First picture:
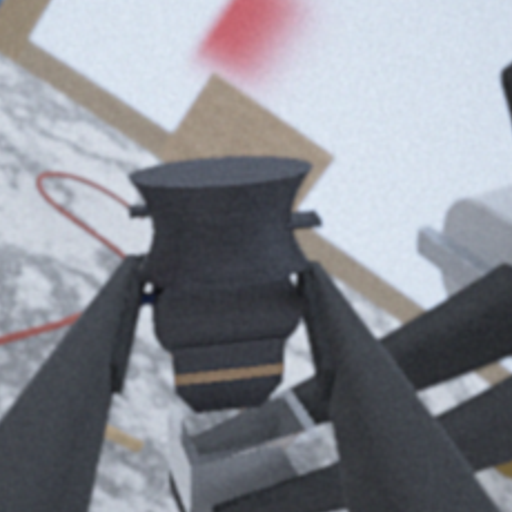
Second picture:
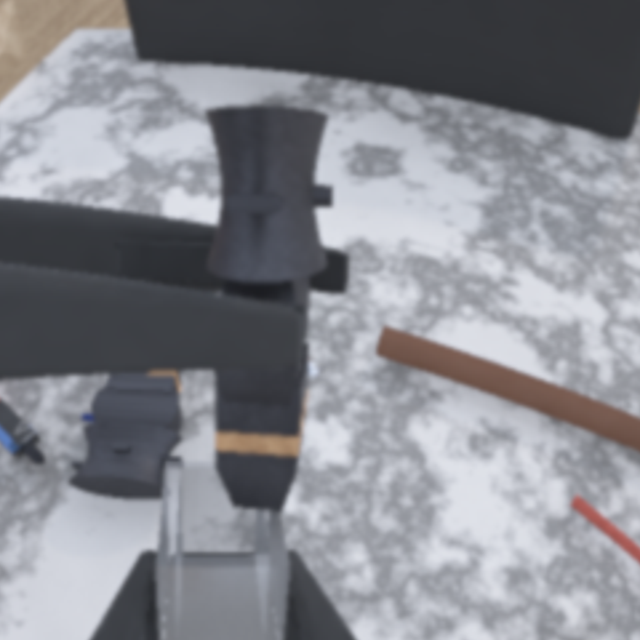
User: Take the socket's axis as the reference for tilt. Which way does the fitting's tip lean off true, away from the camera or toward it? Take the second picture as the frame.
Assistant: Toward
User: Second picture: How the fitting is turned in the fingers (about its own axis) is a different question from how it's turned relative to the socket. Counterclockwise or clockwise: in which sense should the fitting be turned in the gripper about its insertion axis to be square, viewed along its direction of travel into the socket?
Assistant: Clockwise
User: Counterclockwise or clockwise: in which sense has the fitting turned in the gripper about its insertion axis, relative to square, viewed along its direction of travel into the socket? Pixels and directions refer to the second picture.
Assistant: Counterclockwise
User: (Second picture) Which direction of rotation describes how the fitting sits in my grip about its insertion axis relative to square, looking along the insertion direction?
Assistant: Counterclockwise
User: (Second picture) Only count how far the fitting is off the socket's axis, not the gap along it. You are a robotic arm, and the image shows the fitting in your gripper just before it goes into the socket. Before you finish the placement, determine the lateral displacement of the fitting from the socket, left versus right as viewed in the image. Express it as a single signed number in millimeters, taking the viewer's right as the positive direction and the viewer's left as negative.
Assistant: +5.6 mm
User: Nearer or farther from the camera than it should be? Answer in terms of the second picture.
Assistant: farther
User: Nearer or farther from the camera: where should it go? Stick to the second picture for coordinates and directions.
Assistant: nearer
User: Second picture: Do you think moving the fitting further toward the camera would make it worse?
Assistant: No
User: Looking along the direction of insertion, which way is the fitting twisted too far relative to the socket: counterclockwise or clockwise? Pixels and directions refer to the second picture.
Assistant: clockwise
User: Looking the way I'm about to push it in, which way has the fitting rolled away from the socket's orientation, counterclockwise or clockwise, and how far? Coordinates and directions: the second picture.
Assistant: Clockwise, 11°.
